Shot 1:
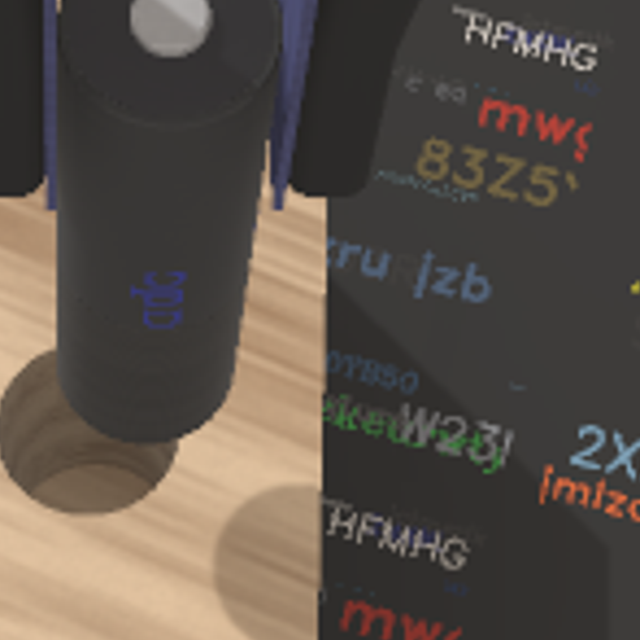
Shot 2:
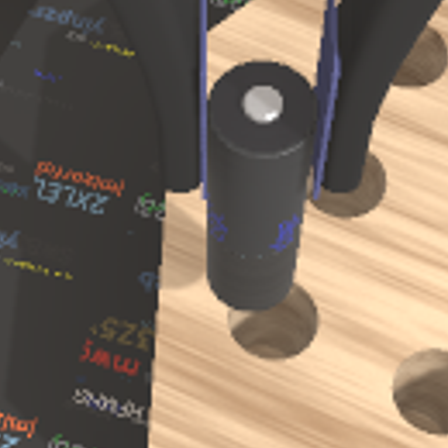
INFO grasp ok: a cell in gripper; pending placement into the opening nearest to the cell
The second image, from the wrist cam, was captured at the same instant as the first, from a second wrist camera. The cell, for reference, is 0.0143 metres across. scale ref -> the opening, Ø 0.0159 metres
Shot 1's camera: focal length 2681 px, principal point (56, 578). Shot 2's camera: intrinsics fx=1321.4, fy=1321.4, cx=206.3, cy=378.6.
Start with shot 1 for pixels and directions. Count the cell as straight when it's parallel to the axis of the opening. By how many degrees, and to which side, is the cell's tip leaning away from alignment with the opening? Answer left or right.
2 degrees, left
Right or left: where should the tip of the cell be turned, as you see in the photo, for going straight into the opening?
right
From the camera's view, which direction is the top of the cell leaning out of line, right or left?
Right
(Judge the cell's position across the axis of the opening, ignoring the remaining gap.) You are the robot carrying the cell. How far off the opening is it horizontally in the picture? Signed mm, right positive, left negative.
+4.9 mm
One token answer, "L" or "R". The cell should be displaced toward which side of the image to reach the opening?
L
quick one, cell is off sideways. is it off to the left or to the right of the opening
to the right
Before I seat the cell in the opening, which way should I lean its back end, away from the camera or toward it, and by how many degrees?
Toward the camera, by 2 degrees.
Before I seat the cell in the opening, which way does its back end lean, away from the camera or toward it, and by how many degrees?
Away from the camera, by 2 degrees.
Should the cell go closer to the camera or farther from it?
Farther
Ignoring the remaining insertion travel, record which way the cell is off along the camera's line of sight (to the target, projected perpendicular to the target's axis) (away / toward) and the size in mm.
Toward, 0.8 mm
